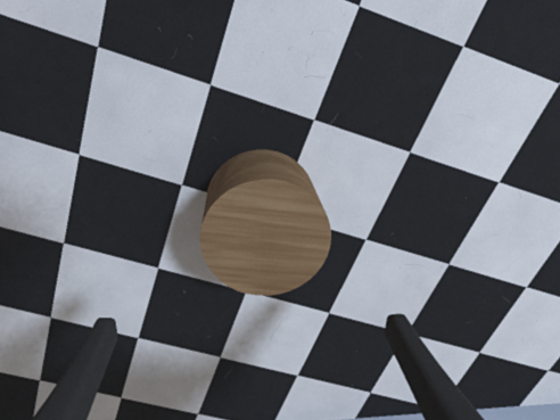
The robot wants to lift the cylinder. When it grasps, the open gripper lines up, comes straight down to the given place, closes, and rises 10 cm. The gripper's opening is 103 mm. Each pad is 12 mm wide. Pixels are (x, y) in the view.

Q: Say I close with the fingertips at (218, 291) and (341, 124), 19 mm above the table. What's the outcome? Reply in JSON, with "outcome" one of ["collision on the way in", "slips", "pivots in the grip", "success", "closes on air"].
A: {"outcome": "success"}
